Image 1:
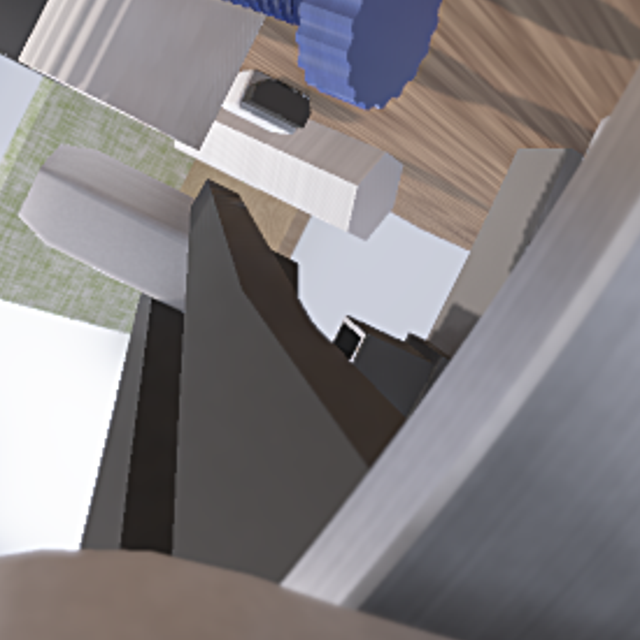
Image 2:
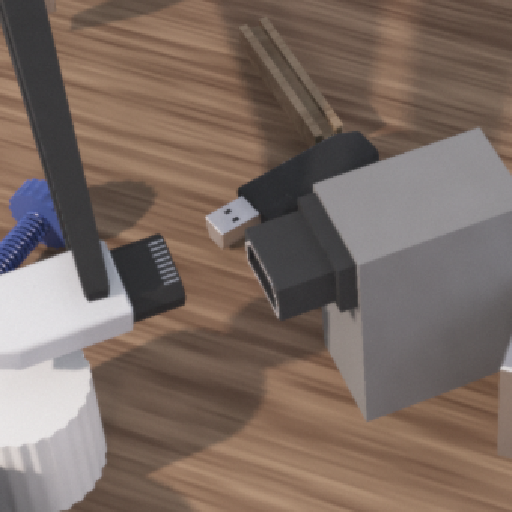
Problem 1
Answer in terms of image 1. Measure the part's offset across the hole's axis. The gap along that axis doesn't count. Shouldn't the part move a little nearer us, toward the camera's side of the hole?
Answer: No
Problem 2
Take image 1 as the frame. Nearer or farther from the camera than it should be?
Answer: nearer
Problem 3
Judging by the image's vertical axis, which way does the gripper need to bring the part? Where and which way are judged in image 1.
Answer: Down
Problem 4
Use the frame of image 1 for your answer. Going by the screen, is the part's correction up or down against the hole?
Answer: The correction is down on the screen.
